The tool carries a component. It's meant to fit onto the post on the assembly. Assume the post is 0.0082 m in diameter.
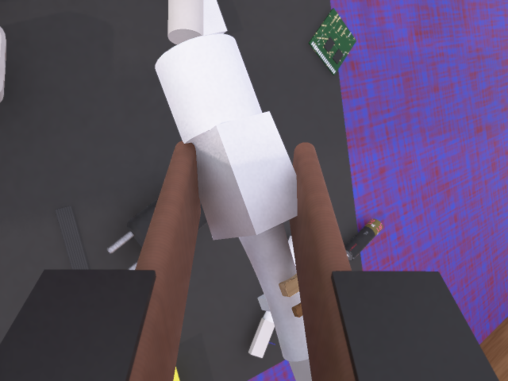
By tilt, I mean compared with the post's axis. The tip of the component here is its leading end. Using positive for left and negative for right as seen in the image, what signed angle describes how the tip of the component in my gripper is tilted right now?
21°
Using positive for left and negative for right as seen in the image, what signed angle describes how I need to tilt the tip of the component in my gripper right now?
-21°
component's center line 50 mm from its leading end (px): (273,262)
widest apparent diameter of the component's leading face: 85 px
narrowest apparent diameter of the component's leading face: 31 px
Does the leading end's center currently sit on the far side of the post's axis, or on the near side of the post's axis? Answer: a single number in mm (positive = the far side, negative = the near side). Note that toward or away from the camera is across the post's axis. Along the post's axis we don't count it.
-3.2
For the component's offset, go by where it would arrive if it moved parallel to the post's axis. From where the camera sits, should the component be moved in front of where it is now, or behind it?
behind
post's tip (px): (185,38)
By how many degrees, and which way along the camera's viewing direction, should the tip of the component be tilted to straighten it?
4° away from the camera
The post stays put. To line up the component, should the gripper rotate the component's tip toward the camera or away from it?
Rotate the tip 4° away from the camera.
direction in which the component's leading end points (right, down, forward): [-0.35, -0.94, -0.03]
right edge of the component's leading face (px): (234,42)
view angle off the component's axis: 70°
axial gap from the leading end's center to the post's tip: 5.4 mm
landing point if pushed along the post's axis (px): (195,31)
